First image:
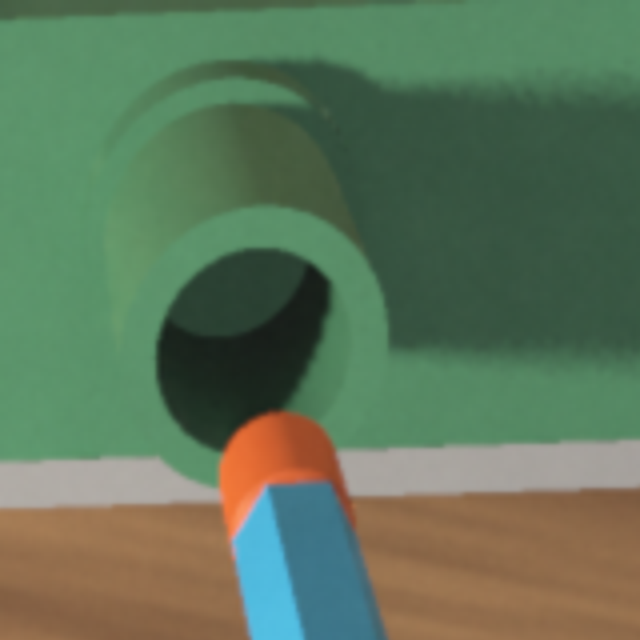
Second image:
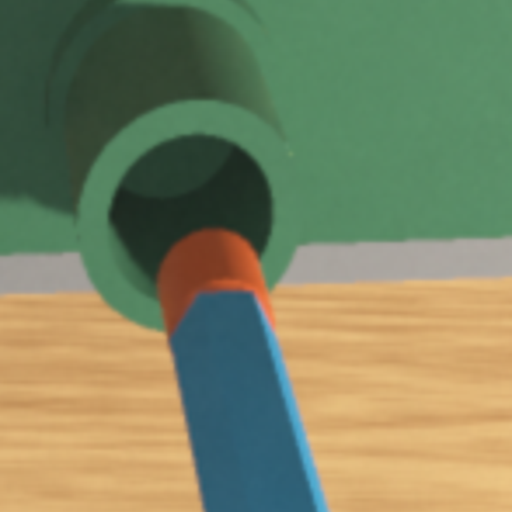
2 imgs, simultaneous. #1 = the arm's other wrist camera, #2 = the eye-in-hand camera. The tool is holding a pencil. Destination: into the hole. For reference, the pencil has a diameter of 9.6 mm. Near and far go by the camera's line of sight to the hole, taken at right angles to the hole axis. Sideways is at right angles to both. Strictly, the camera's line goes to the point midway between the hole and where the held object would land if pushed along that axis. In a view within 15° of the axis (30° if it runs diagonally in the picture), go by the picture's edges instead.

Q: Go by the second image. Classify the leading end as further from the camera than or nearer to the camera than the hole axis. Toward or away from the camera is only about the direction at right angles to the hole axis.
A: nearer
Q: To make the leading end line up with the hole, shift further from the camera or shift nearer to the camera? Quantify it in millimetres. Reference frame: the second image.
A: further, 2.2 mm
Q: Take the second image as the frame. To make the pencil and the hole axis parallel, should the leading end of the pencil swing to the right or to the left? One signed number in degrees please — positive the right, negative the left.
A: 0
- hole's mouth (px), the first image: (253,355)
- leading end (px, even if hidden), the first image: (277,469)
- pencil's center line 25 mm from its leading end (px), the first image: (310,604)
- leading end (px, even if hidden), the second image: (207,277)
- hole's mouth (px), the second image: (190,222)
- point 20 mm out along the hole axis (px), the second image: (209,301)
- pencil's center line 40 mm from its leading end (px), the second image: (258,480)
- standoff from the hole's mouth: 19.8 mm
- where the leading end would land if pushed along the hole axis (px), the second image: (188,200)
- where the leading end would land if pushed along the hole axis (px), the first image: (254,381)
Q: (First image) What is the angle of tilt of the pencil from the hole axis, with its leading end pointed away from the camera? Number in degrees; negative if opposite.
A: 0
